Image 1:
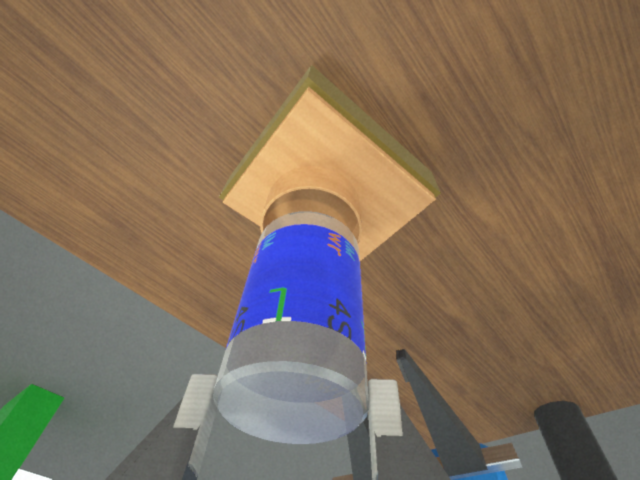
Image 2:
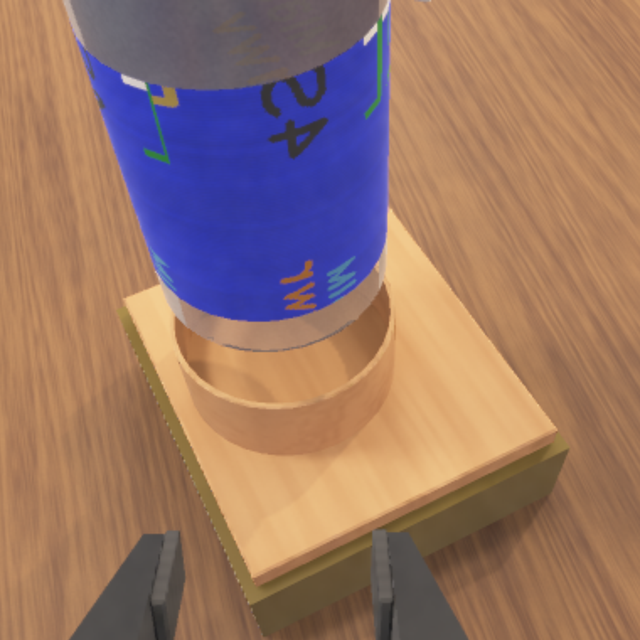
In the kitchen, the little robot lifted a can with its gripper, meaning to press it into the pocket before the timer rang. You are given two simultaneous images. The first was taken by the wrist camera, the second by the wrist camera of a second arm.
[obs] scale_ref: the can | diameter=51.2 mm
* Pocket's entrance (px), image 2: [282, 311]
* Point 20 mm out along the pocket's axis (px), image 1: [308, 254]
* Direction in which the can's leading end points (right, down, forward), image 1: [0.05, -0.61, 0.79]
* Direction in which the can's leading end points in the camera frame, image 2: [0.04, 0.53, 0.85]
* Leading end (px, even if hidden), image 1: [308, 251]
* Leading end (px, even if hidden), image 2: [274, 266]
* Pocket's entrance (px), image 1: [310, 231]
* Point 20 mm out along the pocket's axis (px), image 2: [272, 255]

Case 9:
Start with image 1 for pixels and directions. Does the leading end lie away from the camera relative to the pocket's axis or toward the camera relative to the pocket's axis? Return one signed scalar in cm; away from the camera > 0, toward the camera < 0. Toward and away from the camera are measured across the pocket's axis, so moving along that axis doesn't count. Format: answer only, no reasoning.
0.02
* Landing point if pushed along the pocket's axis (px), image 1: [310, 231]
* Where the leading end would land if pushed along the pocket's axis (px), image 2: [281, 312]
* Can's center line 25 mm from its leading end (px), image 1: [304, 286]
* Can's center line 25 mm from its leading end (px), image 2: [260, 182]

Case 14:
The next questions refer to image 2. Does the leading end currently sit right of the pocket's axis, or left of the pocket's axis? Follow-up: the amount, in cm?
0.01 cm left
